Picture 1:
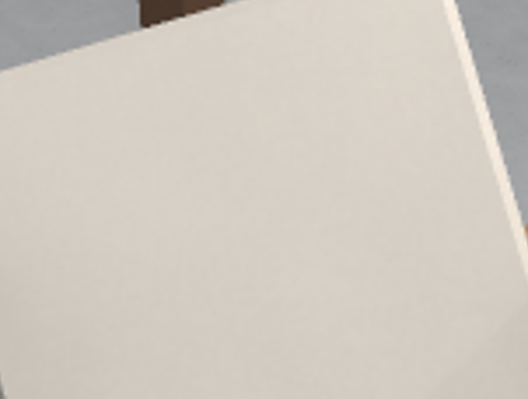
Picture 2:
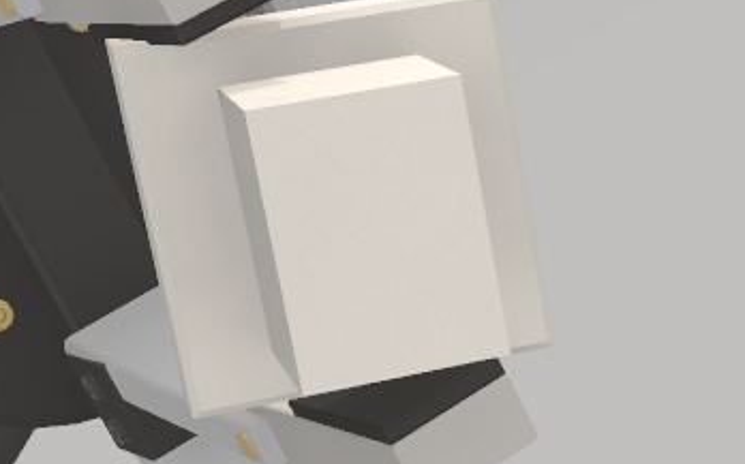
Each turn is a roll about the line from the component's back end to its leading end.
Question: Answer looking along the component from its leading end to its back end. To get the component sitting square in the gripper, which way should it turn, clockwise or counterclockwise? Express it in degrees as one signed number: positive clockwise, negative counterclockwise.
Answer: -16
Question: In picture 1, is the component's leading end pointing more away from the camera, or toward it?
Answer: Away
